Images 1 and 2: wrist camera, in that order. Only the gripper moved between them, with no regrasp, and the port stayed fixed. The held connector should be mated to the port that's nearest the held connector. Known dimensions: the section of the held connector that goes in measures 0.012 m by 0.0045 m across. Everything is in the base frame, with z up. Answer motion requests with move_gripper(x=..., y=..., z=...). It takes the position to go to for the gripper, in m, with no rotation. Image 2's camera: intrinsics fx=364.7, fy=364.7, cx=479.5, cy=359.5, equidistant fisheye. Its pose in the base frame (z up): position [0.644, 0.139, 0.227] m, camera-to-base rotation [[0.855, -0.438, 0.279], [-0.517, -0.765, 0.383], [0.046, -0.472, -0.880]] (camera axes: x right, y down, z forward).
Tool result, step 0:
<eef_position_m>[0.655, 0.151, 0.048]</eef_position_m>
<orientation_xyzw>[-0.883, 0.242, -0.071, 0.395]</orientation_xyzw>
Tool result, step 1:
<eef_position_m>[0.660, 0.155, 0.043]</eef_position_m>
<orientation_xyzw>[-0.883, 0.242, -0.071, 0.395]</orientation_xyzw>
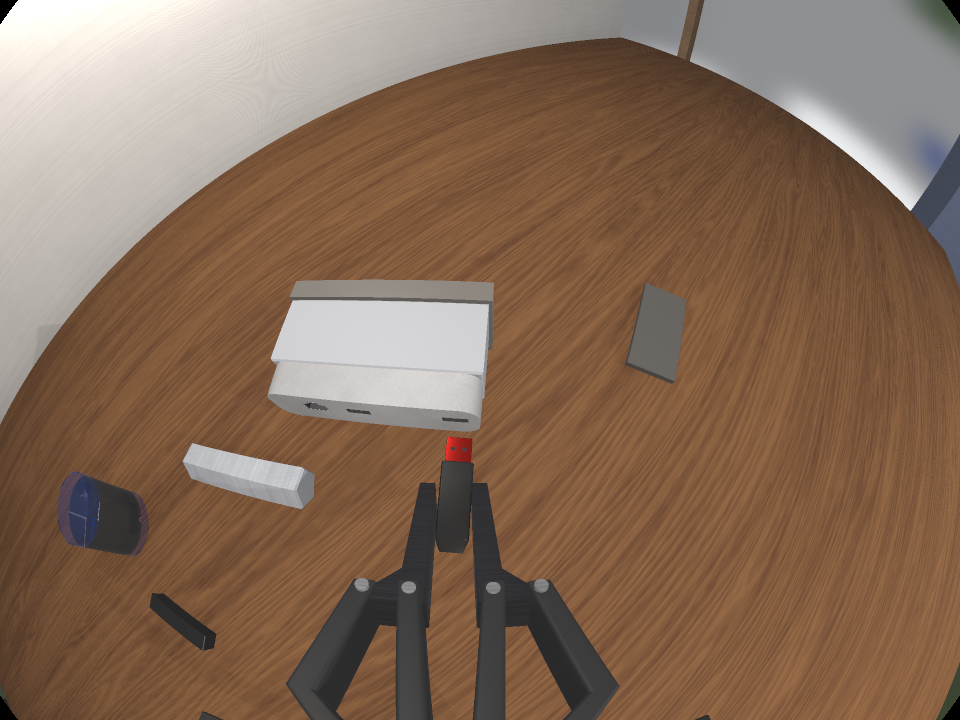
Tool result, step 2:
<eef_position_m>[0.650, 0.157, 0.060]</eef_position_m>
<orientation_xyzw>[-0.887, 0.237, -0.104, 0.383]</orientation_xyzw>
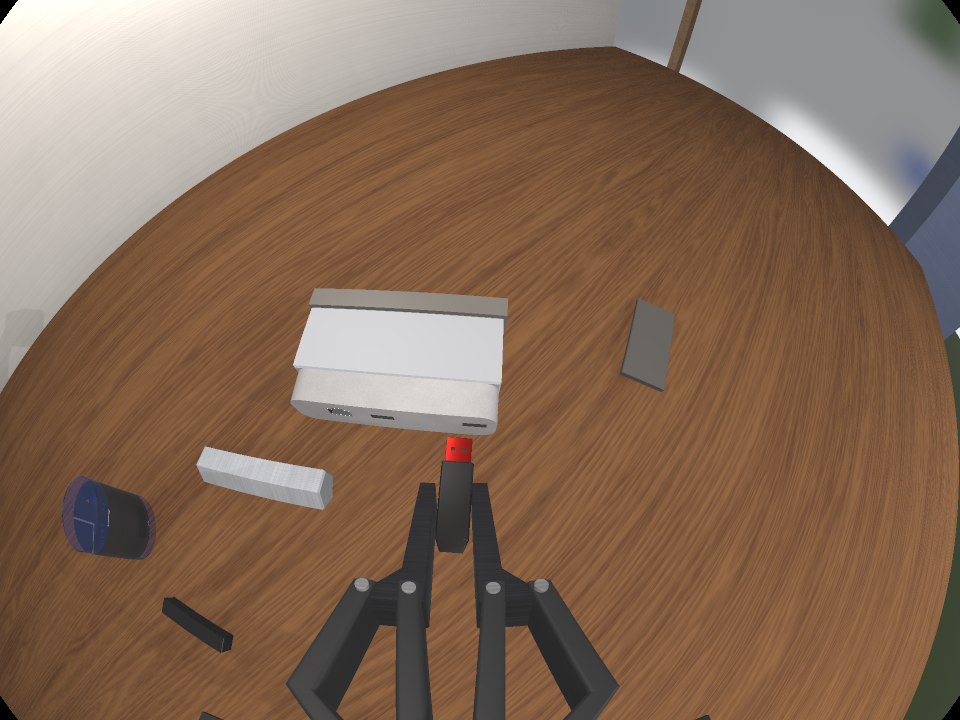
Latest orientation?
[-0.887, 0.237, -0.104, 0.383]

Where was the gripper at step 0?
[0.655, 0.151, 0.048]
